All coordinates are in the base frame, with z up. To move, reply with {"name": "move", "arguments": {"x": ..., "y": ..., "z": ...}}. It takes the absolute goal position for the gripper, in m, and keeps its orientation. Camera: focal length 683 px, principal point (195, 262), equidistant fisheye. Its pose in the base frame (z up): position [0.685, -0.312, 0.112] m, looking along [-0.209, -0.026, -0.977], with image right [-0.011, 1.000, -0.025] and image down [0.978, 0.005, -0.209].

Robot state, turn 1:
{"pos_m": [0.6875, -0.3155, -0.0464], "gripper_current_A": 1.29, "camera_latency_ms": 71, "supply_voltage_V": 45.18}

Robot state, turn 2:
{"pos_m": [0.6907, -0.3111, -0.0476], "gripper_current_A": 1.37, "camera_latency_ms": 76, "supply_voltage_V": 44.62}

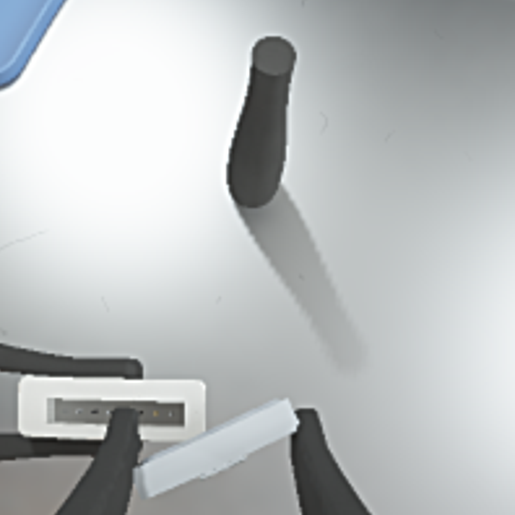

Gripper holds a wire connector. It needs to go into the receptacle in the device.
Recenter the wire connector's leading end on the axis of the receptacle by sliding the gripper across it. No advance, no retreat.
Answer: {"name": "move", "arguments": {"x": 0.6843, "y": -0.3376, "z": -0.0475}}

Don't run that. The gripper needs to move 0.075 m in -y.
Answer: {"name": "move", "arguments": {"x": 0.6907, "y": -0.3861, "z": -0.0476}}

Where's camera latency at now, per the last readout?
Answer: 76 ms
